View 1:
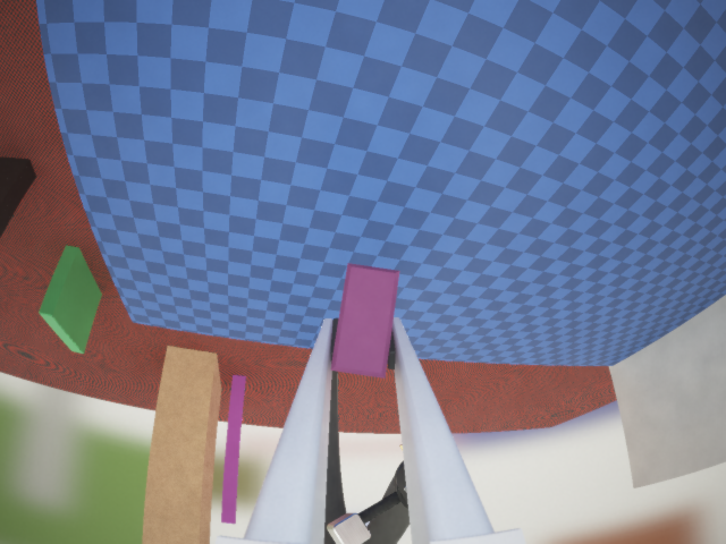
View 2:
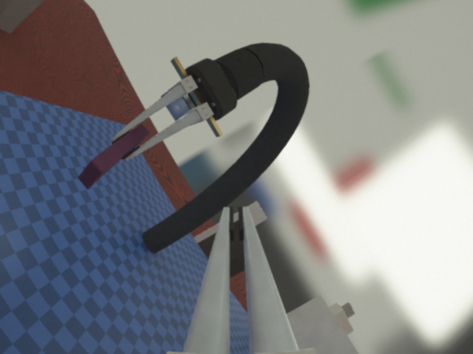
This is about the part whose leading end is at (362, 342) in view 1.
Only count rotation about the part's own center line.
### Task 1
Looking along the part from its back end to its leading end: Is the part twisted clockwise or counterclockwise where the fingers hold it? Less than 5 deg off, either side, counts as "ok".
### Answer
clockwise

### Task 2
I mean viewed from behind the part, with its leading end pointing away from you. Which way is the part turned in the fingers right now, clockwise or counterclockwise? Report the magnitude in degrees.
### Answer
9 deg clockwise

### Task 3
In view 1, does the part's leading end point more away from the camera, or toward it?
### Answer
away

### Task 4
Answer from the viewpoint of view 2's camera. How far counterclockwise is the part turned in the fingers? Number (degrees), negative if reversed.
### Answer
+9
